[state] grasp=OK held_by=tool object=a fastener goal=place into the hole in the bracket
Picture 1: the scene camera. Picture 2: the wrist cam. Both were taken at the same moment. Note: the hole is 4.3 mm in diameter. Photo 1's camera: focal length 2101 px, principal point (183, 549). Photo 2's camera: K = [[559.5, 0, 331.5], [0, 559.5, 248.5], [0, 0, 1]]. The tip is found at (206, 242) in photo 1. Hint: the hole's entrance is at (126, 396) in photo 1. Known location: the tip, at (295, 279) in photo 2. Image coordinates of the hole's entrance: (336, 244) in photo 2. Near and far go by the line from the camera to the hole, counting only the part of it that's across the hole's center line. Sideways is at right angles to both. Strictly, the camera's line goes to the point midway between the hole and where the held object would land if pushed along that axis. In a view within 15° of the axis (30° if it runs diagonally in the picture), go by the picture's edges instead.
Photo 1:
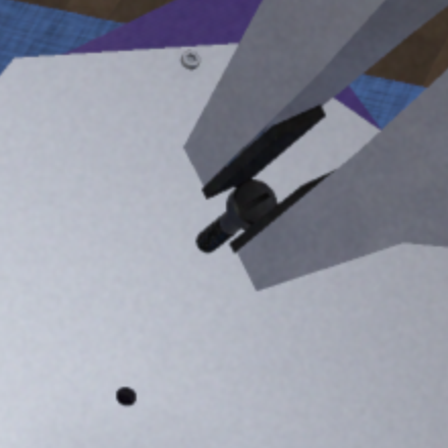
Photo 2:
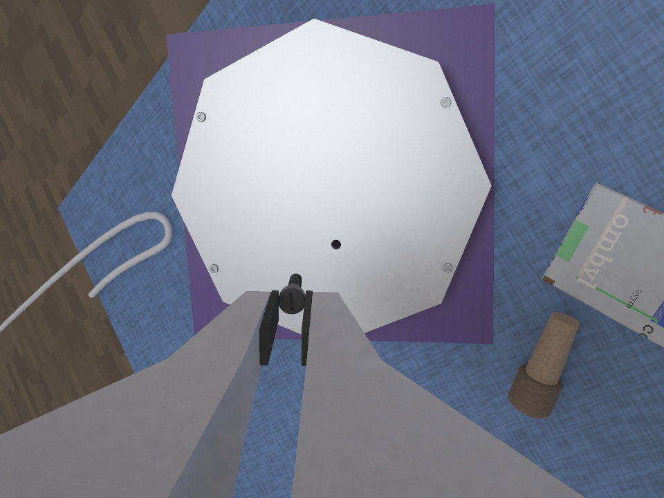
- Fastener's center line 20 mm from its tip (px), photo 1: (248, 207)
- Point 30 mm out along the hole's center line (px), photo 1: (162, 331)
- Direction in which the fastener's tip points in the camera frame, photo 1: [-0.33, 0.14, 0.93]
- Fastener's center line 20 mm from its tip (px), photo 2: (292, 298)
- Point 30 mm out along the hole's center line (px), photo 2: (321, 258)
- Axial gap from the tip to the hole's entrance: 63.0 mm
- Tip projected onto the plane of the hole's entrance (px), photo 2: (333, 244)
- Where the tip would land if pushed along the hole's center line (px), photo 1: (123, 391)
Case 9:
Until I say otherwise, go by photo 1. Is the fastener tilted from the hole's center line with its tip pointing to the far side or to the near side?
Far side
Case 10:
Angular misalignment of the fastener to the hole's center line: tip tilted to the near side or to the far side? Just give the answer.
Far side
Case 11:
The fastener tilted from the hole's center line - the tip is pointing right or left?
Left
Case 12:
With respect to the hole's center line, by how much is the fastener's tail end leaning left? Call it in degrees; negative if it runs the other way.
-9
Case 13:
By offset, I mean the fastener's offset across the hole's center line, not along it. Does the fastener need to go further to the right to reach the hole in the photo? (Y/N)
Y
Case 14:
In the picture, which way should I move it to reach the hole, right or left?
right
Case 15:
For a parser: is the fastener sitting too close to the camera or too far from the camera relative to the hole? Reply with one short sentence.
It is too far from the camera.
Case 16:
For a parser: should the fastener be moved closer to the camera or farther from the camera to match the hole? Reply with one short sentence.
It should be moved closer to the camera.
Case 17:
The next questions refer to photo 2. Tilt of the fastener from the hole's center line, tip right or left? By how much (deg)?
Left, 12 degrees
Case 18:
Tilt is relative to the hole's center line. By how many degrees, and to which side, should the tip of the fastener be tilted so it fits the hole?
12° to the right
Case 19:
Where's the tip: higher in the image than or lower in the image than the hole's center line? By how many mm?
Higher, 0.2 mm
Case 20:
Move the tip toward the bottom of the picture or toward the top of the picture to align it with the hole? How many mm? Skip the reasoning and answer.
Down, 0.2 mm
